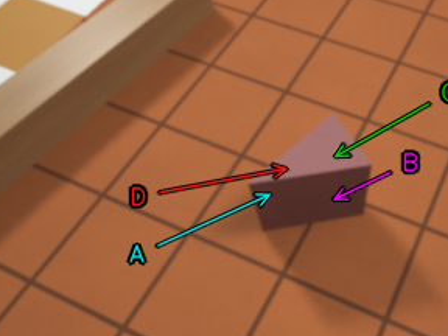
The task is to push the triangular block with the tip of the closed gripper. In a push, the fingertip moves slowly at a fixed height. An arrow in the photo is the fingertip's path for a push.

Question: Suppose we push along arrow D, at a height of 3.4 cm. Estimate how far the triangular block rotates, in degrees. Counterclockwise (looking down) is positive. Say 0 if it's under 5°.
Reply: 21
